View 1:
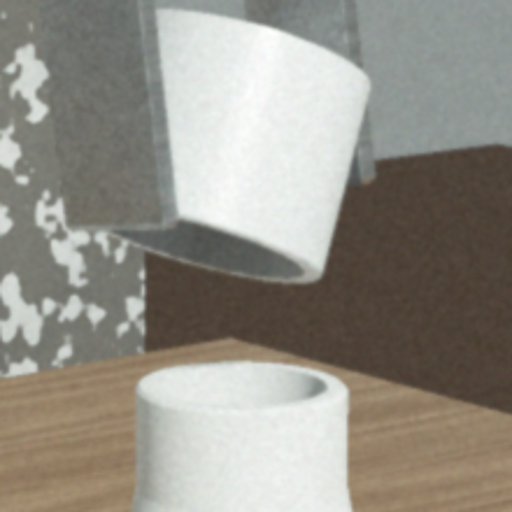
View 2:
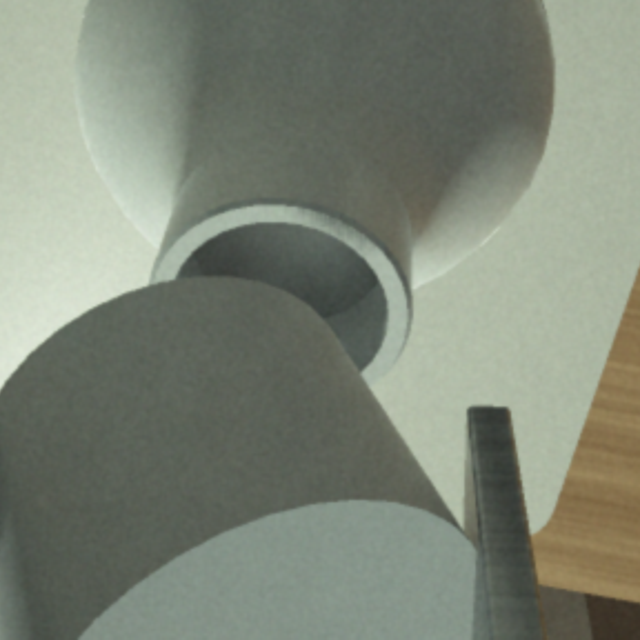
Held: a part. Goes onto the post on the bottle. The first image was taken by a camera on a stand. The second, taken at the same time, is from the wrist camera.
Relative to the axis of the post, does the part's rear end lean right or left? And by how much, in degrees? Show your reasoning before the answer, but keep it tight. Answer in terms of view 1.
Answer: Leading end at [195, 243]
20 mm back along its center line: [235, 96]
If it were straight, that would be at [195, 88]
The difference has a component of 40.3 px right
At about 7.81 px/mm, that's 40.3 / 7.81 = 5.2 mm
Its rear end leans asin(5.2 / 20) = 15° that way, so its leading end points left
=> Right, 15 degrees

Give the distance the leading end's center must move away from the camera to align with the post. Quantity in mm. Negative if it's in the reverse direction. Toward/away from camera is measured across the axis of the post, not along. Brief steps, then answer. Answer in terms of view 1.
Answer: View 1: leading end at [195, 243], post at [241, 385]
View 2: leading end at [172, 438], post at [279, 313]
Let g be the gap along the axis, d the offset away from view 1's camera, and s the offset to the right in view 1
s ≈ -5.8 mm
In view 1 it looks 17.8 mm out along the axis: 0.97 g + 0.23 d = 17.8
In view 2 it looks 11.7 mm out along the axis: 0.63 g - 0.58 d + 0.53 s = 11.7
Solving: g = 19.4 mm, d = -4.4 mm
=> 4.4

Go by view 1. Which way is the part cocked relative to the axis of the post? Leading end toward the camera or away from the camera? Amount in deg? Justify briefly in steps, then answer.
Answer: If it were straight, the part would be seen about 79° from end-on
It's seen about 100° from end-on
Its rear end leans 100 - 79 = 21° away from the camera, so its leading end points toward the camera
=> Toward, 21 degrees

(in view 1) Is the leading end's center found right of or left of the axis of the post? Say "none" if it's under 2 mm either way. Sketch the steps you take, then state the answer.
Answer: Leading end at [195, 243], post at [241, 385]
Gap along the axis ≈ 19.4 mm
Pushed straight on, it lands at [195, 392]
Its miss has a component of 45.3 px left
Scale that way ≈ 7.78 px/mm
Offset = 45.3 / 7.78 = 5.8 mm
=> Left
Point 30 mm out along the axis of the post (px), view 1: [241, 155]
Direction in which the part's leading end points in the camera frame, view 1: [-0.28, 0.93, -0.25]
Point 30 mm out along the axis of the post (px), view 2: [239, 559]
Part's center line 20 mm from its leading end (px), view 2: [245, 627]
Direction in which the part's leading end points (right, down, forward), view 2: [-0.39, -0.40, 0.83]
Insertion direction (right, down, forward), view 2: [0.04, -0.45, 0.89]
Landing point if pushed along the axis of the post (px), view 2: [208, 298]

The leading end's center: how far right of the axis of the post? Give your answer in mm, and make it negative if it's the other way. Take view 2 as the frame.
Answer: -7.4

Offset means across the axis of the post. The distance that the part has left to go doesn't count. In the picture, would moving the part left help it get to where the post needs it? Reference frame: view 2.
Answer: No

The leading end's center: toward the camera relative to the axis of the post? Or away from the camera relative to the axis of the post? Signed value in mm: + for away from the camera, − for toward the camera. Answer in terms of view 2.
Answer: -0.2
